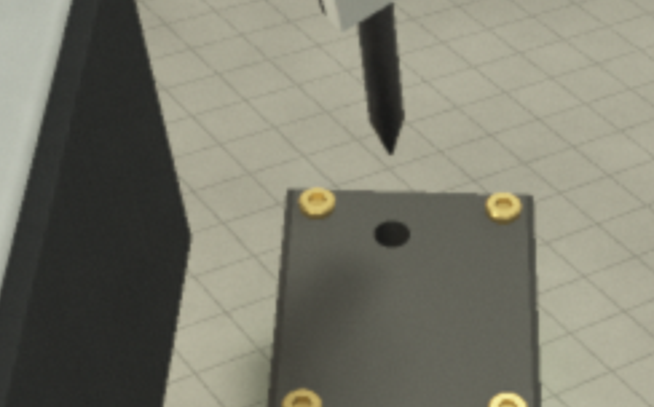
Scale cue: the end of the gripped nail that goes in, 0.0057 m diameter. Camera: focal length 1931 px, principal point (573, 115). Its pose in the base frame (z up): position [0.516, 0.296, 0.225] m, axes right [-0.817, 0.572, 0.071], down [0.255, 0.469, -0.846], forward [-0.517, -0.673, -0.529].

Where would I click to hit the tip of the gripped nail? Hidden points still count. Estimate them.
(390, 153)
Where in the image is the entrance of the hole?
(391, 234)
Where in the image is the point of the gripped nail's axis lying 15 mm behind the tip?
(383, 89)
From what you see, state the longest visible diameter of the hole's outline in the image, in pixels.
37
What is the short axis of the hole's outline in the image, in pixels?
27
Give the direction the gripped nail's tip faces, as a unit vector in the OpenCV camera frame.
[0.00, 0.68, 0.73]
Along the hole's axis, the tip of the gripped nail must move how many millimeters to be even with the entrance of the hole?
19.3 mm
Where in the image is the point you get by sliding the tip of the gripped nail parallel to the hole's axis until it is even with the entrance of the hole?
(388, 235)
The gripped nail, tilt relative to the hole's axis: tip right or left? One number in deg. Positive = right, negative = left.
5
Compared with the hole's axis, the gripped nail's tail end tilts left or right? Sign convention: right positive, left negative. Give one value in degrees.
-5
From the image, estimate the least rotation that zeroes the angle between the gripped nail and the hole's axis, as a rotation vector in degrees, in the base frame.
[0, -6, 1]
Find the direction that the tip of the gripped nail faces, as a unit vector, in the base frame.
[-0.21, -0.17, -0.96]
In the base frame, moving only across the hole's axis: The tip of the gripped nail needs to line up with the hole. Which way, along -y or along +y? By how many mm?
0.0 mm
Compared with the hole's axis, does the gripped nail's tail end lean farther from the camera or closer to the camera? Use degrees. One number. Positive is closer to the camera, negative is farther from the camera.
3
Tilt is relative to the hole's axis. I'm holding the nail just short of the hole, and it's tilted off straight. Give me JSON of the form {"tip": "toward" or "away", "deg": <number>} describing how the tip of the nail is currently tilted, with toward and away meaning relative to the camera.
{"tip": "away", "deg": 3}
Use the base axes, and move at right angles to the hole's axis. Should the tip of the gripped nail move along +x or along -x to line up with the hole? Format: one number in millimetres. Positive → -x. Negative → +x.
0.6
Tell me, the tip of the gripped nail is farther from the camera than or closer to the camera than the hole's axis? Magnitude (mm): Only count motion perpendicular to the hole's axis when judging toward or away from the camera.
0.3 mm closer
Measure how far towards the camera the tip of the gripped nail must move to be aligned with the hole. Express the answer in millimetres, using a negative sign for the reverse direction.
-0.3
